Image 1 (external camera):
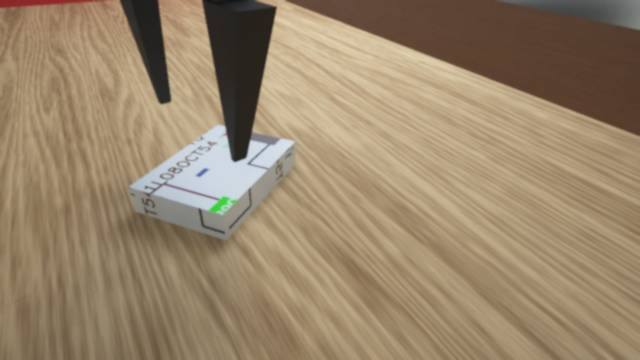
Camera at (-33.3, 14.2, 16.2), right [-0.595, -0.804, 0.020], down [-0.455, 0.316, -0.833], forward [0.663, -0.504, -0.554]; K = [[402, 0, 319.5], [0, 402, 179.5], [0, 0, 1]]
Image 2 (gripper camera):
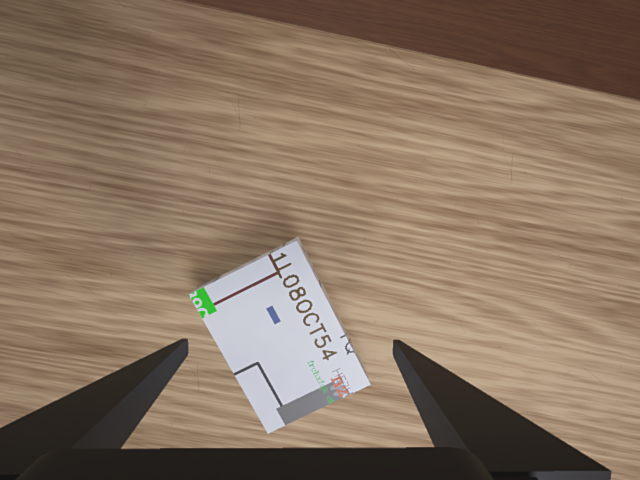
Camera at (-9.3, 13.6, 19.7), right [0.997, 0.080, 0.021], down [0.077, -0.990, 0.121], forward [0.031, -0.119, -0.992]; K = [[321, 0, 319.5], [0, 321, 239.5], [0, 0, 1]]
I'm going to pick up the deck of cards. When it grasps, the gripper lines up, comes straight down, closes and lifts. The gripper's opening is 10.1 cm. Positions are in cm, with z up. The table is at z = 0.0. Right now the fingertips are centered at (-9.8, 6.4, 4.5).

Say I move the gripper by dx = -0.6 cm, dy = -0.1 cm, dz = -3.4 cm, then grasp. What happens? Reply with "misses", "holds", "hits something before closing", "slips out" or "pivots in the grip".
holds

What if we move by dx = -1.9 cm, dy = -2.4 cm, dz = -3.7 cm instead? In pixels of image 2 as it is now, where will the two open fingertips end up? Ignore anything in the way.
(178, 354) and (343, 354)

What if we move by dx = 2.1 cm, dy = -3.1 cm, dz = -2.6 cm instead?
(239, 379) and (411, 379)

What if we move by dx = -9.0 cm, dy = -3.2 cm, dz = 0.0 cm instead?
(3, 395) and (209, 395)

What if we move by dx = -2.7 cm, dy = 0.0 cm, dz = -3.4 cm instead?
(164, 317) and (333, 317)

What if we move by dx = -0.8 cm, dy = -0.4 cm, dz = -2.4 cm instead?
(189, 332) and (367, 333)
